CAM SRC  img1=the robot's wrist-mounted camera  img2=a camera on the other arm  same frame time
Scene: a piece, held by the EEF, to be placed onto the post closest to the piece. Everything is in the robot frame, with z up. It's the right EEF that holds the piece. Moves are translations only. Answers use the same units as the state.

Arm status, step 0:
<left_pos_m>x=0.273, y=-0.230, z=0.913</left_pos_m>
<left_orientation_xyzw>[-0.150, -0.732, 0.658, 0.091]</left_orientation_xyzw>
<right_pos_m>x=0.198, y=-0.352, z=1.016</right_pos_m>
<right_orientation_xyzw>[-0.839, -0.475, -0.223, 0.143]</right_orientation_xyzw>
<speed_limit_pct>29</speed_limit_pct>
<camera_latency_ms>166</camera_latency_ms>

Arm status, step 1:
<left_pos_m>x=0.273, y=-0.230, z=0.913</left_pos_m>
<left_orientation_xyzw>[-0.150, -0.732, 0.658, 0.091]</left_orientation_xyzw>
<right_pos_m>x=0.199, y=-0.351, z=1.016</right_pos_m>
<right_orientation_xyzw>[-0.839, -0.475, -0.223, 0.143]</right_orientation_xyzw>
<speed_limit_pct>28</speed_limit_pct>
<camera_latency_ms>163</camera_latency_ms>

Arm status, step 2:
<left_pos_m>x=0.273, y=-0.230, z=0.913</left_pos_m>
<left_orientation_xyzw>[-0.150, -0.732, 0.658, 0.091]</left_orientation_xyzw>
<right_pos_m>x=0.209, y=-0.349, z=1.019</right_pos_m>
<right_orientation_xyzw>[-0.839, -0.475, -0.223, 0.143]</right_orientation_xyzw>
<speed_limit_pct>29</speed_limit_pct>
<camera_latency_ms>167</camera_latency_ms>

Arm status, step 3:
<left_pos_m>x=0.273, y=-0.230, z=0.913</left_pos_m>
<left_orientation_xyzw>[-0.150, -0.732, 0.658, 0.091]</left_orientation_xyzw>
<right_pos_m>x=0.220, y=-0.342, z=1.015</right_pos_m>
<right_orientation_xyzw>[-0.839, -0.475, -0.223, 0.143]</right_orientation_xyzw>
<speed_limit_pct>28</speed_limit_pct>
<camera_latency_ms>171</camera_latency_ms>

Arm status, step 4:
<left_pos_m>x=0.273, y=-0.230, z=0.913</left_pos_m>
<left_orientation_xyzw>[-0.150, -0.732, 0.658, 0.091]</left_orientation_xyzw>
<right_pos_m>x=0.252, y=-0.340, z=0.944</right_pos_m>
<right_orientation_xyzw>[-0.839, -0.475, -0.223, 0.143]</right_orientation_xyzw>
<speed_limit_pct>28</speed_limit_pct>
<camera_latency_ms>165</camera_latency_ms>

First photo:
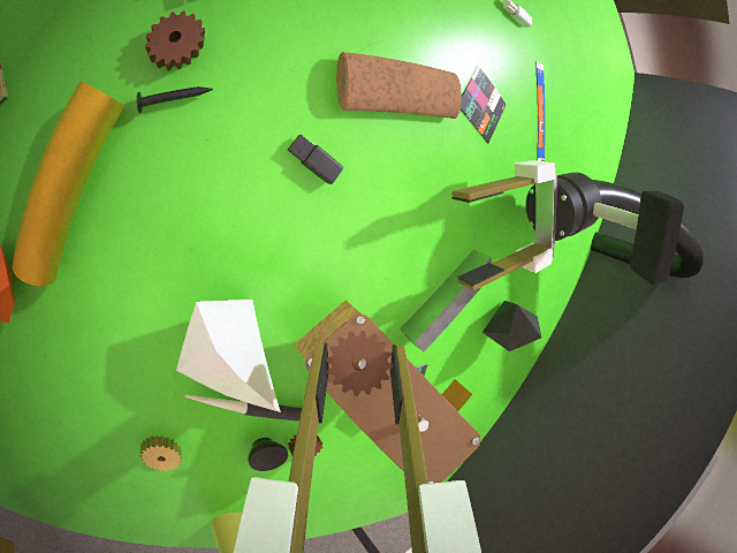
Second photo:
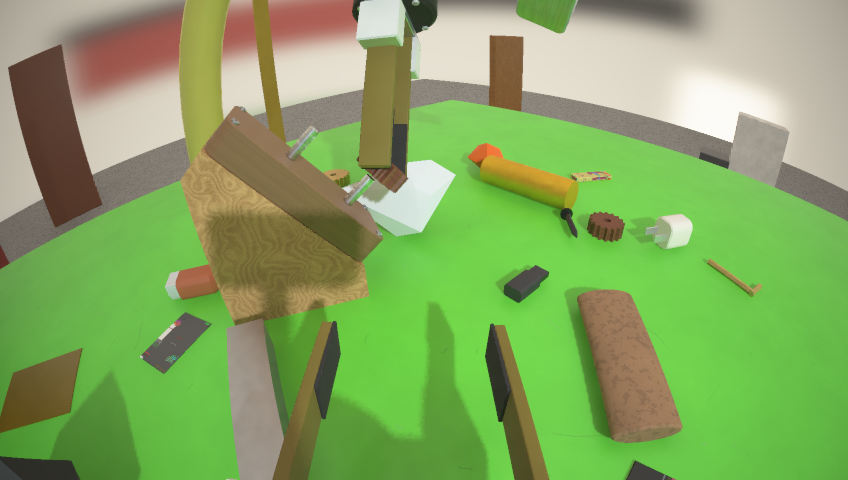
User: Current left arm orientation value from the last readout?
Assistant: [-0.150, -0.732, 0.658, 0.091]
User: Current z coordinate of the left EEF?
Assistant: 0.913
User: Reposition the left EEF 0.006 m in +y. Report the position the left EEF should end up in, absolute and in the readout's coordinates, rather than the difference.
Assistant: x=0.273, y=-0.224, z=0.913
